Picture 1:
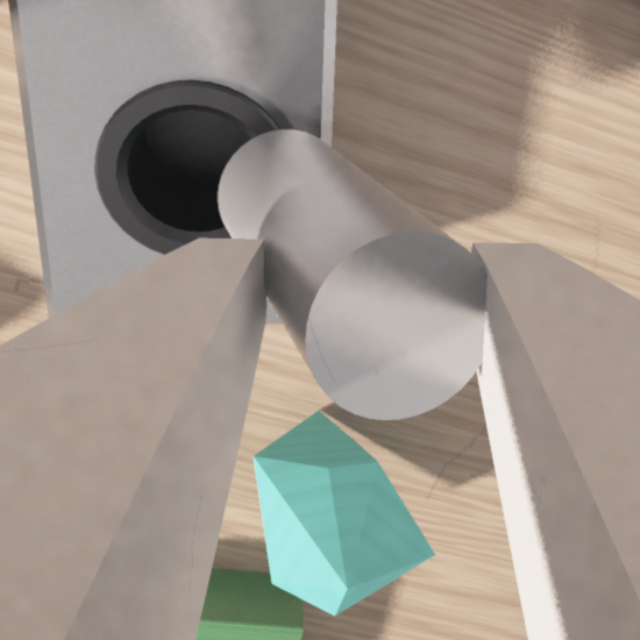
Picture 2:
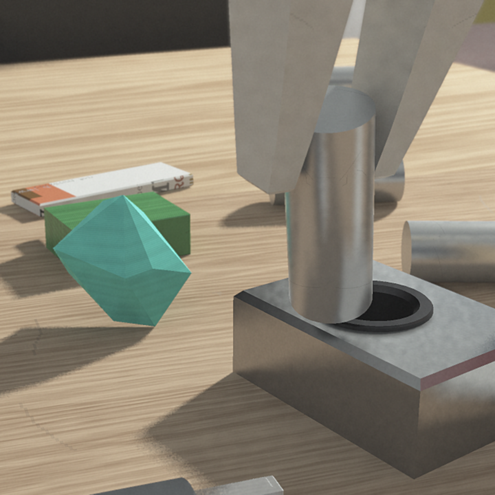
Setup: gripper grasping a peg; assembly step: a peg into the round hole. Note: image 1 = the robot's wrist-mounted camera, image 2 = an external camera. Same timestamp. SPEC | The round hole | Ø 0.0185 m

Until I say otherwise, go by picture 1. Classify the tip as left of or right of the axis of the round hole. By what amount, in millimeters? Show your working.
Tip at x=284, y=194, round hole at x=194, y=177
Gap along the axis ≈ 4.3 mm
Pushed straight in, it lands at x=284, y=180
Its miss has a component of 89.4 px right
Scale that way ≈ 7.38 px/mm
Offset = 89.4 / 7.38 = 12.1 mm
Answer: Right, 12.1 mm

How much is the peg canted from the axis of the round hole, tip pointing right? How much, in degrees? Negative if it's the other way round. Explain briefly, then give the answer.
Tip at x=284, y=194
30 mm back along its center line: x=350, y=268
If it were straight, that would be at x=279, y=323
The difference has a component of 61.3 px right
At about 9.63 px/mm, that's 61.3 / 9.63 = 6.4 mm
Its back end leans asin(6.4 / 30) = 12° that way, so its tip points left
Answer: -12

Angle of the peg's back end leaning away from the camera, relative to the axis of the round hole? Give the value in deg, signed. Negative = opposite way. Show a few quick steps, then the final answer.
Tip at x=284, y=194
30 mm back along its center line: x=350, y=268
If it were straight, that would be at x=279, y=323
The difference has a component of 55.7 px closer to the camera
At about 8.22 px/mm, that's 55.7 / 8.22 = 6.8 mm
Its back end leans asin(6.8 / 30) = 13° that way, so its tip points farther from the camera
Answer: -13
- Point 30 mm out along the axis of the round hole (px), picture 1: x=165, y=297
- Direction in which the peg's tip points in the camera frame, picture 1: [-0.31, -0.26, 0.91]
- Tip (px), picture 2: x=330, y=295
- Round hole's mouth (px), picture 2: x=371, y=301
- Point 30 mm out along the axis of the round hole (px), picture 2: x=378, y=170
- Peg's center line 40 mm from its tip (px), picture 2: x=328, y=134
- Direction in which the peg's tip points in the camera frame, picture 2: [0.06, 0.79, 0.61]
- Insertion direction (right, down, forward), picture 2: [-0.01, 0.94, 0.34]
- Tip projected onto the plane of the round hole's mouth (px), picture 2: x=330, y=314
